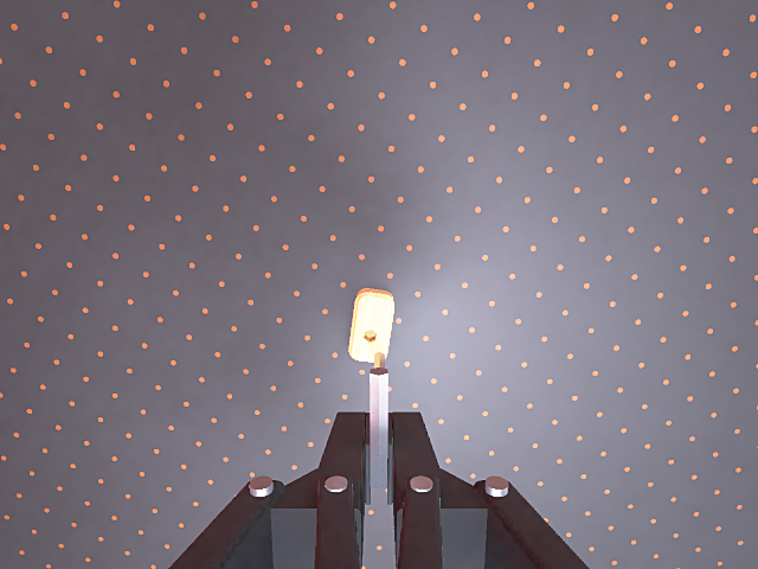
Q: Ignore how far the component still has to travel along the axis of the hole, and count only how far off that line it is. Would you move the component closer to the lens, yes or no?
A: Yes
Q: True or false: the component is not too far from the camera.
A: False
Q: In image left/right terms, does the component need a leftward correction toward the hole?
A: Yes
